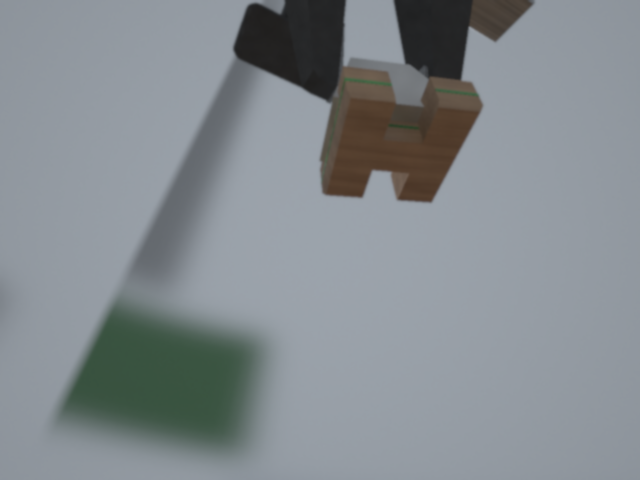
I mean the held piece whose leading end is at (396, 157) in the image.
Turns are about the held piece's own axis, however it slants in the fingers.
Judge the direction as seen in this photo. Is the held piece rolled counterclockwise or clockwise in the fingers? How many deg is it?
counterclockwise, 18°
